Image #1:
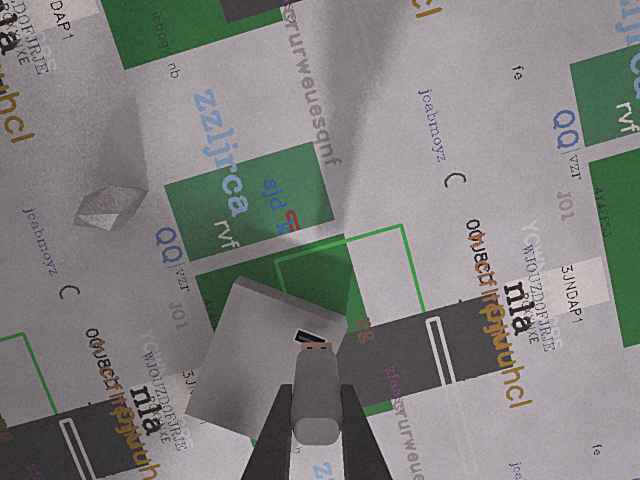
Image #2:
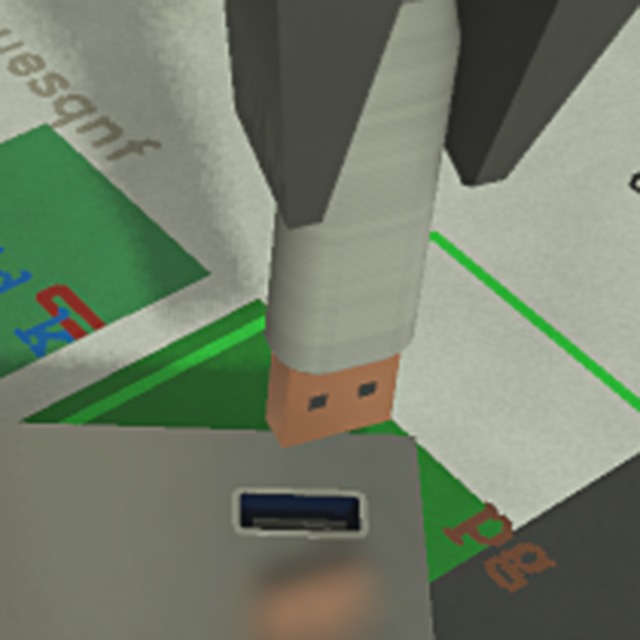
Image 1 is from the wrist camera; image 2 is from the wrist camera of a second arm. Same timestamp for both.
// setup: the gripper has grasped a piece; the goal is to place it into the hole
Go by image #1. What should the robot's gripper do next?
Turn the piece 22 degrees clockwise, as seen from its tail end. Shift the piece 2.8 mm left and 1.6 mm farther from the camera. Then guide it straight in.
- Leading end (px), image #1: (316, 347)
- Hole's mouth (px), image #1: (310, 340)
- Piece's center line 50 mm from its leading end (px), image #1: (316, 422)
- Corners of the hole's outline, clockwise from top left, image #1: (298, 329), (325, 340), (321, 350), (294, 339)
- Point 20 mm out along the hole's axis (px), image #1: (309, 360)
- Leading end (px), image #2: (328, 419)
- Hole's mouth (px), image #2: (299, 512)
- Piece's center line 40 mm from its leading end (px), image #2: (367, 108)
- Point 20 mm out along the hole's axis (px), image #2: (315, 377)
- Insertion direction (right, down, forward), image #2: [-0.06, 0.73, 0.68]
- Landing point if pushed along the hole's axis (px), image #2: (318, 495)
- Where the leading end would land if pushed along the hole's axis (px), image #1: (316, 336)
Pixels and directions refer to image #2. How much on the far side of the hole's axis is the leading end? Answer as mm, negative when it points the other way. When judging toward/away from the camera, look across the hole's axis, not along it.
+2.7
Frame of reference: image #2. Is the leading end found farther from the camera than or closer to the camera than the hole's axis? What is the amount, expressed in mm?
Farther, 2.7 mm
